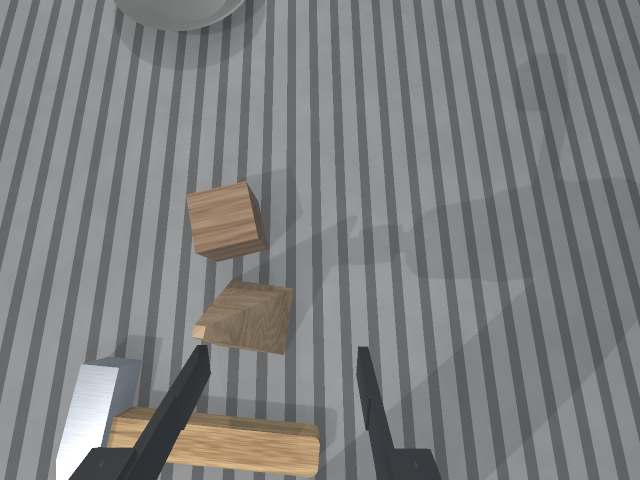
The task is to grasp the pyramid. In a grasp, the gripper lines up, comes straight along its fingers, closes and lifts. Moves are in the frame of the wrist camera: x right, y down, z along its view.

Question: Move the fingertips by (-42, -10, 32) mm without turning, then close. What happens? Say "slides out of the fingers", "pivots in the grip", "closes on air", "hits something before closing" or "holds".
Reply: holds
